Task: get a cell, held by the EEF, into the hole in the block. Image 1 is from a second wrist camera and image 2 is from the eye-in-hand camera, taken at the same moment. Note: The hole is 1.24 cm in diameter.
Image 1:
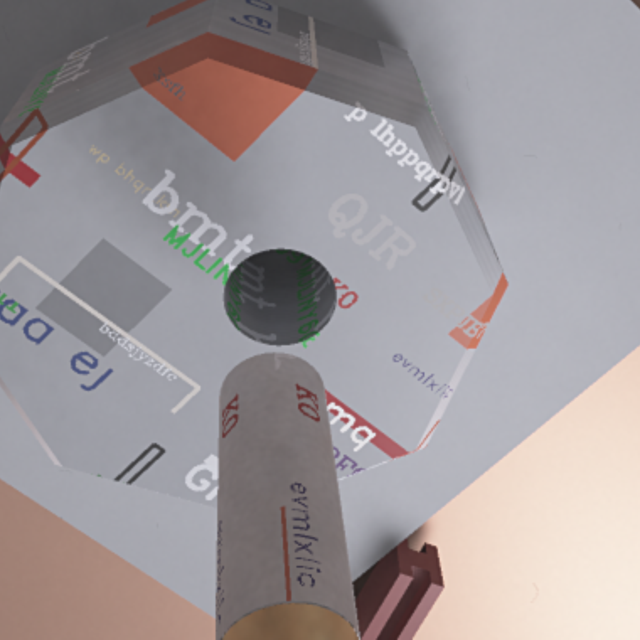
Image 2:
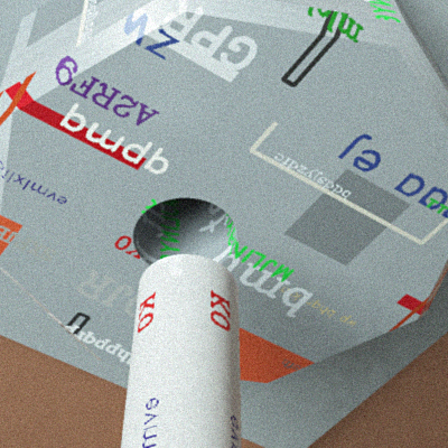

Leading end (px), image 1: (272, 394)
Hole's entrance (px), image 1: (280, 298)
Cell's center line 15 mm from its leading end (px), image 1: (279, 515)
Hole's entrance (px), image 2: (184, 237)
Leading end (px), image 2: (188, 287)
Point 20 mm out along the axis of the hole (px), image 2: (187, 381)
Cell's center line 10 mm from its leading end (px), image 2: (185, 367)
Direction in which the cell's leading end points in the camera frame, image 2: [0.06, -0.52, 0.85]
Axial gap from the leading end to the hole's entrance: 11 mm
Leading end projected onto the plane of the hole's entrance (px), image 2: (186, 215)
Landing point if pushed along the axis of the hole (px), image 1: (273, 324)
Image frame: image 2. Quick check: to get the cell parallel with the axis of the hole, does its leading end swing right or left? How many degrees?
Left, 3°
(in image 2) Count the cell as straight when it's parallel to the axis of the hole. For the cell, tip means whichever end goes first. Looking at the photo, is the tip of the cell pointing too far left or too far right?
It's pointing too far right.
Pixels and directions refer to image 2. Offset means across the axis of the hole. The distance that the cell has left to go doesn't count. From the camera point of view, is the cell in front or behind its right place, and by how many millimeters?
In front, 4 mm
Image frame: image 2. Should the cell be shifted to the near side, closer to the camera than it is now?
No
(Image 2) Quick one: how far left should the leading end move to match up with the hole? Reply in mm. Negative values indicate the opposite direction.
0
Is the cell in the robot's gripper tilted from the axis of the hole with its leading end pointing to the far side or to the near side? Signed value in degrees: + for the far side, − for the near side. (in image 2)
-1
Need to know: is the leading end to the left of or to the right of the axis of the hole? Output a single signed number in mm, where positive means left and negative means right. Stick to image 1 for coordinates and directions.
1
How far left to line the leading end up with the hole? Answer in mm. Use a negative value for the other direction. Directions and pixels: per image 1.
-1
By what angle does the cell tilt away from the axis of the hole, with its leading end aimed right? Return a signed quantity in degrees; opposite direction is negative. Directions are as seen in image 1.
-3
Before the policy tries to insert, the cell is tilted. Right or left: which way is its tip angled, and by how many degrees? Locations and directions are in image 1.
Left, 3 degrees
